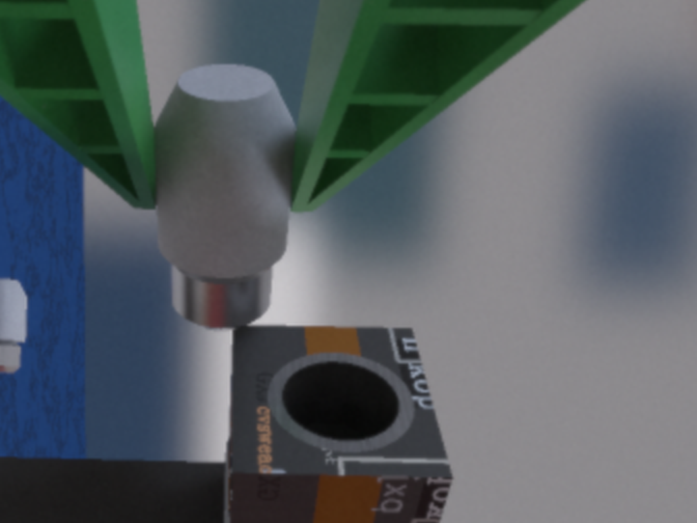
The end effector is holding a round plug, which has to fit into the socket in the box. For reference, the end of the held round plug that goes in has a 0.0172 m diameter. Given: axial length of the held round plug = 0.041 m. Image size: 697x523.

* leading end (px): [220, 309]
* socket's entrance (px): [340, 399]
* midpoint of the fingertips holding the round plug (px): [223, 184]
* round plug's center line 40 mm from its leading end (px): [225, 86]
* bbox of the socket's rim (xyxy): [282, 361, 399, 441]
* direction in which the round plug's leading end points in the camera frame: [-0.01, 0.77, 0.64]
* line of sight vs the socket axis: 48°
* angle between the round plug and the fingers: 40°

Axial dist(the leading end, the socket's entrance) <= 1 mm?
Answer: yes
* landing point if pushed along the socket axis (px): [220, 310]
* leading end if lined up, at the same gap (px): [340, 398]

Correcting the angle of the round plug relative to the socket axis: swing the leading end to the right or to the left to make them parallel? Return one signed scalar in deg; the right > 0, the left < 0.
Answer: 0

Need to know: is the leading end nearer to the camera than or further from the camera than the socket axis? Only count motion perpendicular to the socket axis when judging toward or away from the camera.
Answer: further

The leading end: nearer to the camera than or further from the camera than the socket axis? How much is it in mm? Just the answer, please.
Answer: further, 20.4 mm

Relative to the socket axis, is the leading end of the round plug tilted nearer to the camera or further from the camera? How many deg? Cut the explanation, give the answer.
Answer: 0°

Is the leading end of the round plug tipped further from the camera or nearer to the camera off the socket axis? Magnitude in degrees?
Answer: 0°

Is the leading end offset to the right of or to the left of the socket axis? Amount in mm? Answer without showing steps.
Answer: left, 20.6 mm

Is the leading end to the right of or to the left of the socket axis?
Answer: left
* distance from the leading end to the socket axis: 29.0 mm
